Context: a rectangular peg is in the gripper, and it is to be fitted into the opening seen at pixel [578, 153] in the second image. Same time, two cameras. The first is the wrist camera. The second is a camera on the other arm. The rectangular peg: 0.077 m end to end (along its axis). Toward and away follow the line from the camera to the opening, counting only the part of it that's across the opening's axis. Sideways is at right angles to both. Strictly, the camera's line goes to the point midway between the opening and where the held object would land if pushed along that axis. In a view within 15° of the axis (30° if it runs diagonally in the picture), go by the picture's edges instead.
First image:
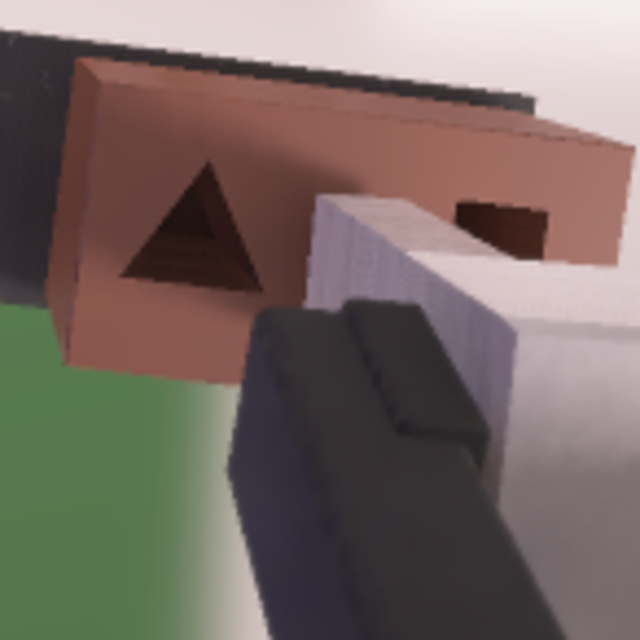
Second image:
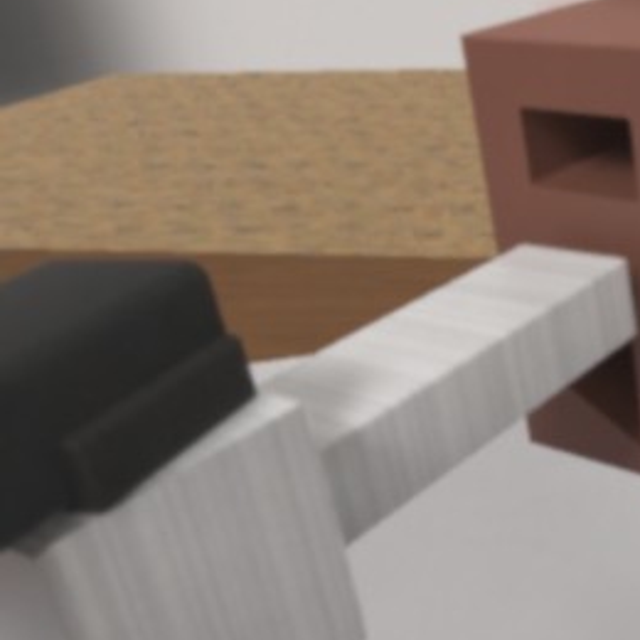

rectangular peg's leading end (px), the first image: (355, 272)
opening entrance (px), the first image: (492, 279)
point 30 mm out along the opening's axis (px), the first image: (597, 346)
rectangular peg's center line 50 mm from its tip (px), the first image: (518, 399)
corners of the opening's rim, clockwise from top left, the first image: (456, 199), (550, 210), (527, 359), (434, 348)
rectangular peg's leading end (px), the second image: (577, 289)
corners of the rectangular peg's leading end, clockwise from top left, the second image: (520, 244), (625, 259), (636, 335), (533, 316)
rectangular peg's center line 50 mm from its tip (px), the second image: (279, 474)
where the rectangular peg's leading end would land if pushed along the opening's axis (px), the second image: (596, 276)
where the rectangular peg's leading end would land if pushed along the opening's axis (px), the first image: (345, 264)

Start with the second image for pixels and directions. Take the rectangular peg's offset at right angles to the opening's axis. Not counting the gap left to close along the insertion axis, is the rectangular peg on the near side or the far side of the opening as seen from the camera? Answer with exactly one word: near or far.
far

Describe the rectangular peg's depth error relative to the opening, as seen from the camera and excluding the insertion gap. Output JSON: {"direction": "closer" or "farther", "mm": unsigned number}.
{"direction": "farther", "mm": 10}

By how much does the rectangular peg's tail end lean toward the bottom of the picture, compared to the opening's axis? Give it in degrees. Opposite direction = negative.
-1

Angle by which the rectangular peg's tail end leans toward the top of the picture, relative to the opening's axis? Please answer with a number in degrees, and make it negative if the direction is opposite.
+1

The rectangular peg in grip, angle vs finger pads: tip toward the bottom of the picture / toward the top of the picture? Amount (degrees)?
down, 1 degree
